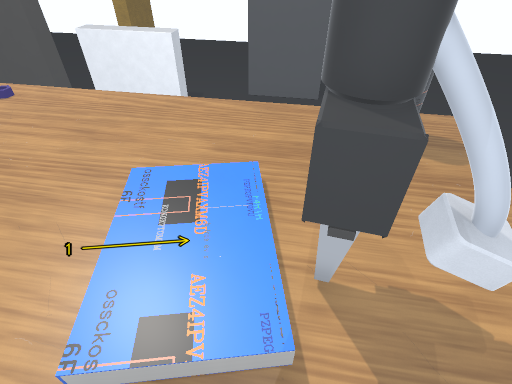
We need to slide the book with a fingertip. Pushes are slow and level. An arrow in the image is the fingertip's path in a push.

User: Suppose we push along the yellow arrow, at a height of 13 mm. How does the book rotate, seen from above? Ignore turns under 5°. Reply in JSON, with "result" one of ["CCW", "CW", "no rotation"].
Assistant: {"result": "no rotation"}
